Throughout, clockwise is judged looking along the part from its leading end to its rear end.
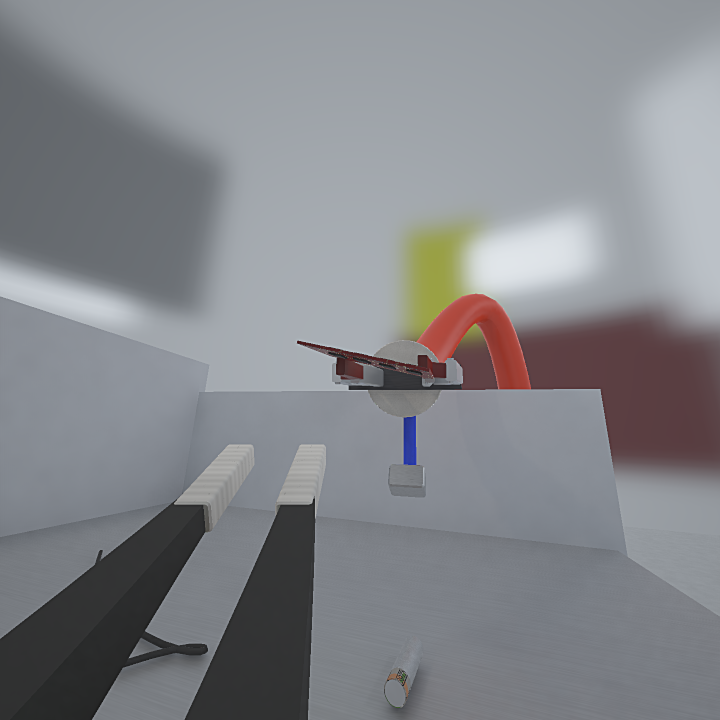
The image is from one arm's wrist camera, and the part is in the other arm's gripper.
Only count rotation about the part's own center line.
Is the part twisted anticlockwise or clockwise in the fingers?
clockwise
